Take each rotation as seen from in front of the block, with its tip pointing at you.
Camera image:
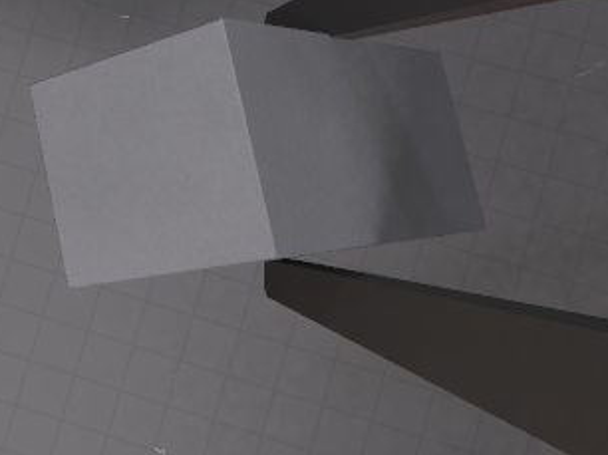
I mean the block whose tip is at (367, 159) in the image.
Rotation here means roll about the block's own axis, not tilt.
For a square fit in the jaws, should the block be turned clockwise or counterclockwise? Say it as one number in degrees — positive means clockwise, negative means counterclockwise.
-13
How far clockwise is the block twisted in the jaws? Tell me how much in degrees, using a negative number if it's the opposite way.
13
